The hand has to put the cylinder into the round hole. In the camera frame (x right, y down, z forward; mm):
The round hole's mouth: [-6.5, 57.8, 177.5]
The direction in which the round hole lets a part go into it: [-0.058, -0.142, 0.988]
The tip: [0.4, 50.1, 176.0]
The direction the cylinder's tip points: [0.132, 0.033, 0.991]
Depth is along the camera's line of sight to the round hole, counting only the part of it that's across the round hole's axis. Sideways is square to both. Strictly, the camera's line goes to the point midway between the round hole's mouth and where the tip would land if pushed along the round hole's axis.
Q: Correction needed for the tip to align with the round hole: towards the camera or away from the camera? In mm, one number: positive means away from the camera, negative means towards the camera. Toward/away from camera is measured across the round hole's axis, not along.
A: 7.2
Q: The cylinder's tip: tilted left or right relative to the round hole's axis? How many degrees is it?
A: 10° right
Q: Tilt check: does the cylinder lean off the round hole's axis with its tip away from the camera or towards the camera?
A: Away
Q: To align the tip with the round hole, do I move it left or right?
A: Left
